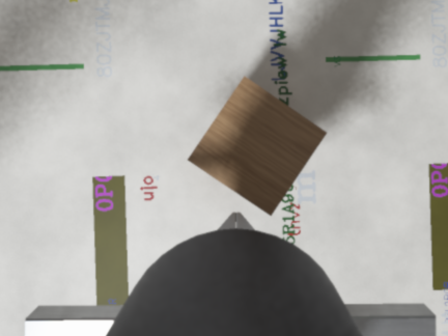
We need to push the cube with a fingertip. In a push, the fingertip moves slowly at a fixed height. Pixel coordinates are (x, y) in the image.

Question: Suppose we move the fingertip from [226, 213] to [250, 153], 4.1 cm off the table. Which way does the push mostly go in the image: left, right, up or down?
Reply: up

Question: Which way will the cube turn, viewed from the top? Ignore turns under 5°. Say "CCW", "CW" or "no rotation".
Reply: no rotation
